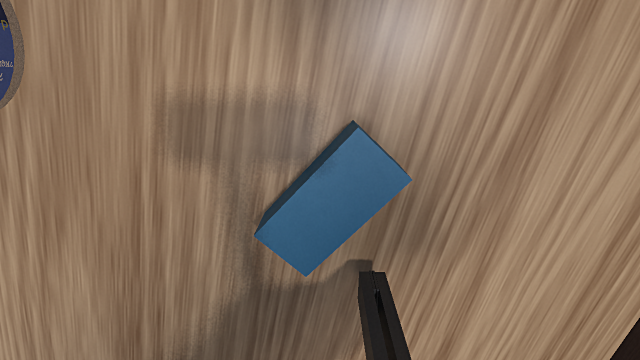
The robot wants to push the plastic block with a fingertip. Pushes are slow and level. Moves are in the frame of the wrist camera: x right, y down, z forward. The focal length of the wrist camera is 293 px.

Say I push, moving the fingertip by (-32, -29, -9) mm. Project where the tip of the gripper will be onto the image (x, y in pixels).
(310, 233)

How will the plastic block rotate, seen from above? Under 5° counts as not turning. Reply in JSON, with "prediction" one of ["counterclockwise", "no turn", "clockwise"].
{"prediction": "clockwise"}

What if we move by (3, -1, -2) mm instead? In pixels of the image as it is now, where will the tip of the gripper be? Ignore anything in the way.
(377, 282)
